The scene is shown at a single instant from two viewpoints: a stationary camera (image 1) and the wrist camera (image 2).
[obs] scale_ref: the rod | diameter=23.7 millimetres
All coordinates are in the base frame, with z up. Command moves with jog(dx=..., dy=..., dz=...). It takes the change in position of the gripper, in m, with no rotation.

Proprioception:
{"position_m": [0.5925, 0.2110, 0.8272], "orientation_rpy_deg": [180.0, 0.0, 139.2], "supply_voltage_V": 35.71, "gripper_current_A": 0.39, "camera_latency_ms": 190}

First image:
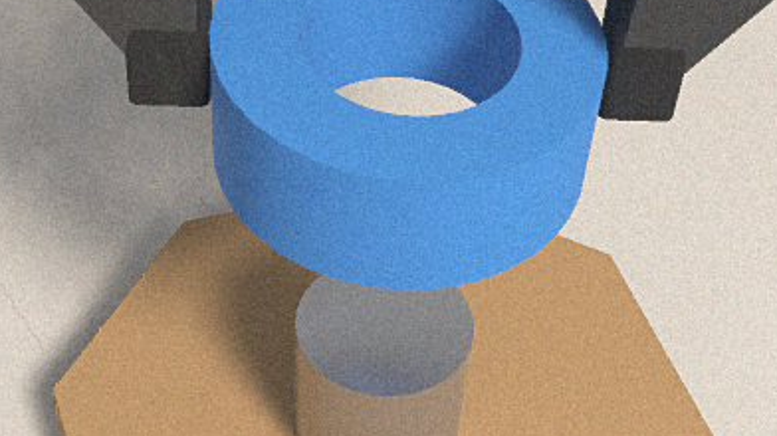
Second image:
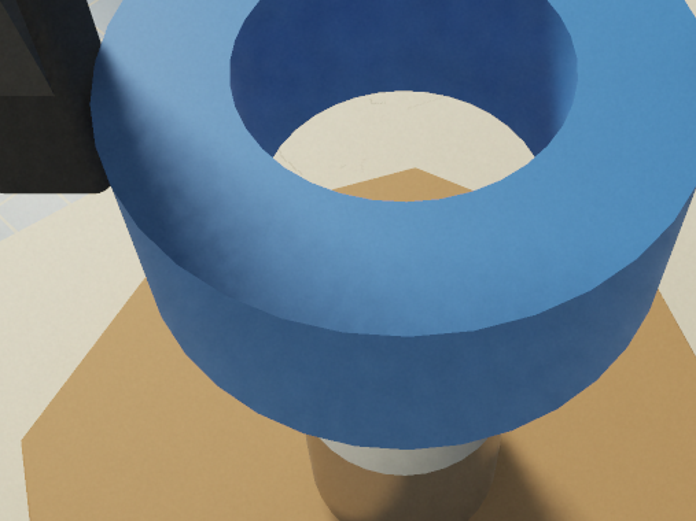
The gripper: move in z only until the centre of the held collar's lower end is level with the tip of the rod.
jog(dx=0.0000, dy=0.0000, dz=-0.0326)
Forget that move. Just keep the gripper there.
jog(dx=0.0000, dy=0.0000, dz=0.0000)
